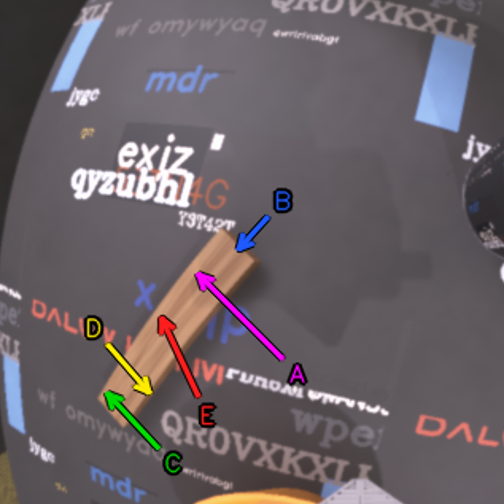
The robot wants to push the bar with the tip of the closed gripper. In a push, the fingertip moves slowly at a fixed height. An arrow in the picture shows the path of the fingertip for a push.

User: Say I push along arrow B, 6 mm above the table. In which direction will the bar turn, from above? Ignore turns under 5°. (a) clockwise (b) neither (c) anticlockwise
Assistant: b
